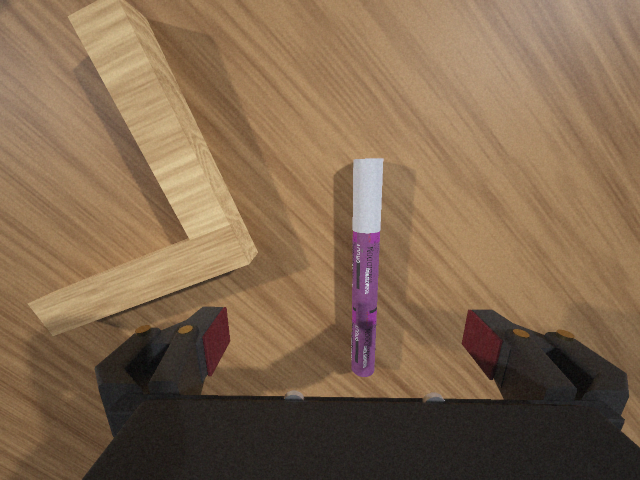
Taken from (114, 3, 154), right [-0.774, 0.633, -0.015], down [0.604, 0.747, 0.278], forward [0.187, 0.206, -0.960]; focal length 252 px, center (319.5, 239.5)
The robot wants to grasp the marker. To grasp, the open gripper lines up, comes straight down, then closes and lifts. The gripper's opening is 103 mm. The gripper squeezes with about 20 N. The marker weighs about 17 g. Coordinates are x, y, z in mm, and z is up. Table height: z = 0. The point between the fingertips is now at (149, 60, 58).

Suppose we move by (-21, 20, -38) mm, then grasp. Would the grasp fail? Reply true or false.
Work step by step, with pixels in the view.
Open fingertips: (302, 289) and (479, 291)
Their height above the table: 20 mm
Way in: clear.
Between the pads: nothing. They close 4 mm short of it.
Answer: true

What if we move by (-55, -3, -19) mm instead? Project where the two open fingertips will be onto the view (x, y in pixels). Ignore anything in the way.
(323, 232) and (543, 233)

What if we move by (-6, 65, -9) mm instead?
(331, 391) and (529, 394)

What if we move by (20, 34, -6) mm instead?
(251, 383) and (456, 386)
